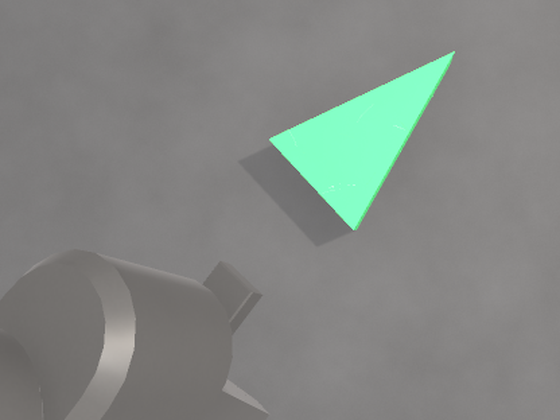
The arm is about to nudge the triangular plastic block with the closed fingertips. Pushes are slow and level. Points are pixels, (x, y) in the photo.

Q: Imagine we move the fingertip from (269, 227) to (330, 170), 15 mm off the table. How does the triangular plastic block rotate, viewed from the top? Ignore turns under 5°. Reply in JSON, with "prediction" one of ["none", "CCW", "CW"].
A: {"prediction": "none"}
